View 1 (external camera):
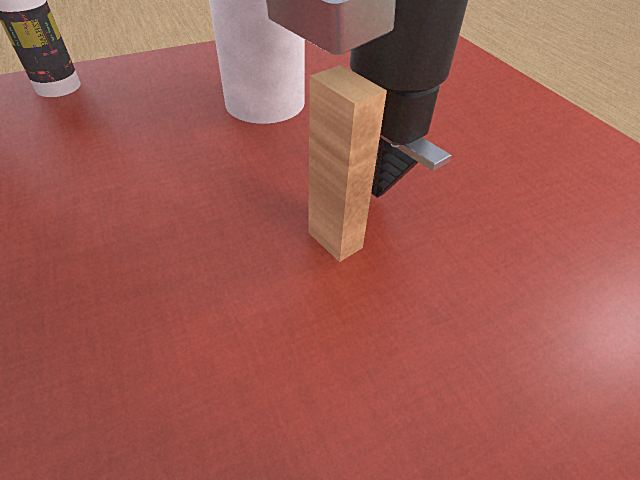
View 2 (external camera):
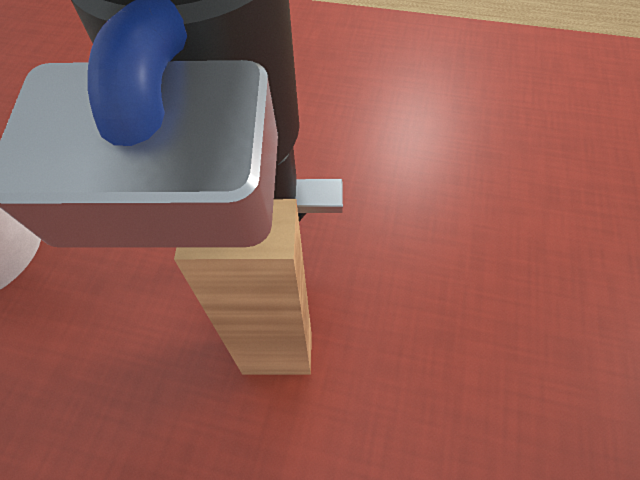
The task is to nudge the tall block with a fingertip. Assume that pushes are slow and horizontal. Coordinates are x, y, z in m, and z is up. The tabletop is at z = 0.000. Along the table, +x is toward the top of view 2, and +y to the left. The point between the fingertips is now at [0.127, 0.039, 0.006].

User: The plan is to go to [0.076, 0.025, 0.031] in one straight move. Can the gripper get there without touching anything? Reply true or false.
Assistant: false
